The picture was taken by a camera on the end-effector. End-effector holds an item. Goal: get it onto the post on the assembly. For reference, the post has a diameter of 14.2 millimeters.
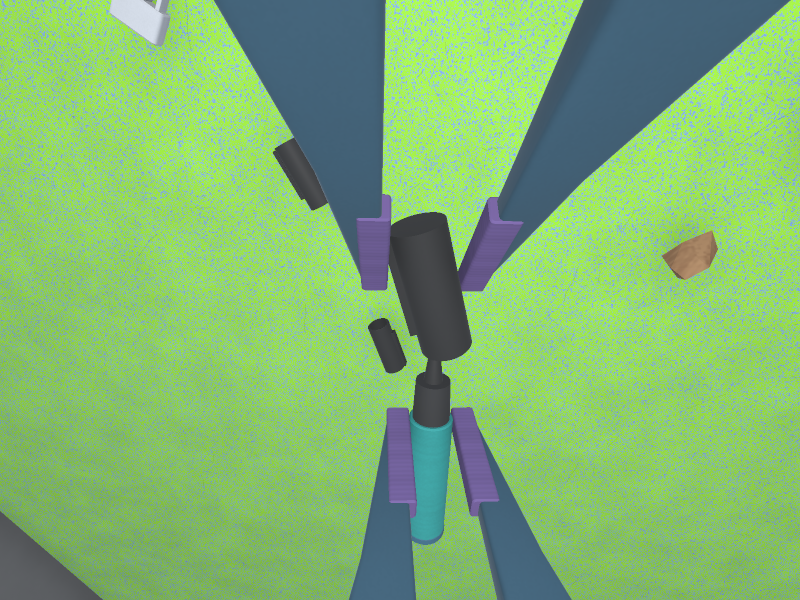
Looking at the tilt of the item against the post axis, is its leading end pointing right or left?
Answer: Right
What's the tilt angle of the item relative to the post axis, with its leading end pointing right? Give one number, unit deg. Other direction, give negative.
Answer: +15
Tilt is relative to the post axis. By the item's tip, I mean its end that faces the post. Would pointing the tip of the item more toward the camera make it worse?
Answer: No
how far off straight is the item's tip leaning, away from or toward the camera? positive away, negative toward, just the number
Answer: +13°
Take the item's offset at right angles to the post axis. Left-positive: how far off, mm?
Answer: -3.8 mm
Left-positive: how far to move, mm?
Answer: 3.8 mm
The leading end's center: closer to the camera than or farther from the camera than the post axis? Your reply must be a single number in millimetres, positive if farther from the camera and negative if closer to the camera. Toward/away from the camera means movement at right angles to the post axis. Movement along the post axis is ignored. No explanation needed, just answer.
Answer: +2.3
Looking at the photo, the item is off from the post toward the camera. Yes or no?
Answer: No
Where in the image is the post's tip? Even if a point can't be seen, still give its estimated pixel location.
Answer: [434, 354]
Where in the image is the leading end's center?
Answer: [446, 344]
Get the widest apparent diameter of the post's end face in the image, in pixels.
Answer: 12
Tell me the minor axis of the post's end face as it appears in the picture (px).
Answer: 5
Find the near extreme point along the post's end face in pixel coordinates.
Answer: [434, 357]
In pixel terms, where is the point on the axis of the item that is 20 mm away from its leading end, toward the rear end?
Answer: [434, 298]
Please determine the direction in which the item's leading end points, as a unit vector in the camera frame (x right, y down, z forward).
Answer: [0.25, 0.84, 0.49]
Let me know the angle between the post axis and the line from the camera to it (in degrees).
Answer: 63
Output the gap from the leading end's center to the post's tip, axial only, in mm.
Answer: 3.1
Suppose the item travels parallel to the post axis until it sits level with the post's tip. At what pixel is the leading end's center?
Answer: [445, 352]
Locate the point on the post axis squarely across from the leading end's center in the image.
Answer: [435, 346]
